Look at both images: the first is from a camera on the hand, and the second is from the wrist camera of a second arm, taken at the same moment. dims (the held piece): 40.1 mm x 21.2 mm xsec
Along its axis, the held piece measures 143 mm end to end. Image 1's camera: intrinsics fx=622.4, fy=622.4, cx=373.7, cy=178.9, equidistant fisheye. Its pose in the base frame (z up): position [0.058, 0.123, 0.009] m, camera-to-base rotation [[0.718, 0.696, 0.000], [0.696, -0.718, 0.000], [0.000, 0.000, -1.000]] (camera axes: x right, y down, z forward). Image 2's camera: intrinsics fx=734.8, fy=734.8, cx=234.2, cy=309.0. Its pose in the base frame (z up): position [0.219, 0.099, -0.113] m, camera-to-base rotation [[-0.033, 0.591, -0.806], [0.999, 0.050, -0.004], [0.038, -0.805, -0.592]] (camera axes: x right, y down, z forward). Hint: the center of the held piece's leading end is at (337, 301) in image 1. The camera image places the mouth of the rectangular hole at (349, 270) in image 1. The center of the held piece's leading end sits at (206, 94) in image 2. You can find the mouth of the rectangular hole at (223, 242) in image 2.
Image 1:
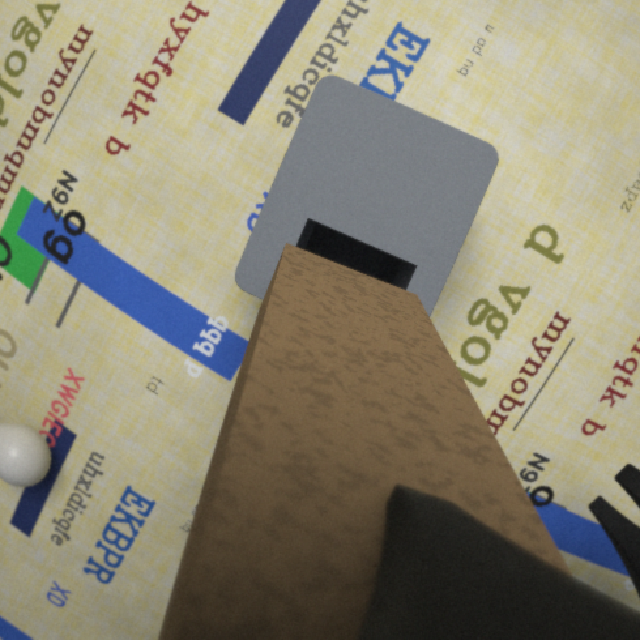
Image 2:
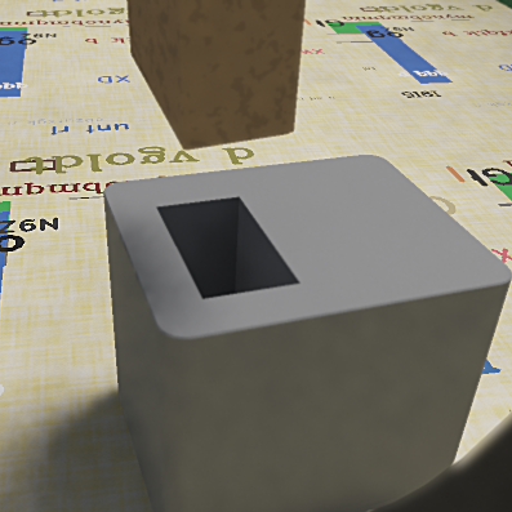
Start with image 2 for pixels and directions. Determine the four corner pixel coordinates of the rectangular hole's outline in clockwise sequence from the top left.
(155, 206), (239, 196), (300, 283), (202, 299)
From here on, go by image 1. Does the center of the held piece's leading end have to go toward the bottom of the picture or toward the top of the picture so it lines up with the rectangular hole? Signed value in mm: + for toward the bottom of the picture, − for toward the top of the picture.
-4
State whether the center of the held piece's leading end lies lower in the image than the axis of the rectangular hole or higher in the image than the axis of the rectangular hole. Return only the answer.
lower
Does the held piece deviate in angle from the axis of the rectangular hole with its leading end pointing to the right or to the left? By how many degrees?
5° left
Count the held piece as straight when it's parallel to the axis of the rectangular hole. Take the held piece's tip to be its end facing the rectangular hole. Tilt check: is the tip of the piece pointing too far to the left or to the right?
left
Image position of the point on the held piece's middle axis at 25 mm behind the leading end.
(340, 330)
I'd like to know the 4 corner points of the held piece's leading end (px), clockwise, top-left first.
(288, 246), (411, 295), (385, 353), (263, 306)
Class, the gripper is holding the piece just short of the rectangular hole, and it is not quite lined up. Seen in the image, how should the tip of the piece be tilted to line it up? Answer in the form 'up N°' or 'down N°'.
down 5°
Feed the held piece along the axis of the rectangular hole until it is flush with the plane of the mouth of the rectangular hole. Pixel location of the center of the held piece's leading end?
(343, 282)
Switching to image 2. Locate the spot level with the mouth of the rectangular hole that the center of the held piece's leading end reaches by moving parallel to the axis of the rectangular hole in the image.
(204, 244)
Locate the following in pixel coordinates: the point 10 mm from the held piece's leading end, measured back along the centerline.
(206, 46)
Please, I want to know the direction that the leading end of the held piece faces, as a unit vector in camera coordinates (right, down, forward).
[-0.02, 0.73, 0.69]
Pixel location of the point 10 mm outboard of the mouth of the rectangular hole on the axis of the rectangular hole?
(224, 203)
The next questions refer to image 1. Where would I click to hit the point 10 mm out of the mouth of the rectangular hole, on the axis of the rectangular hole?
(348, 275)
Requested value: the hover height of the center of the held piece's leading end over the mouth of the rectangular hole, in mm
35
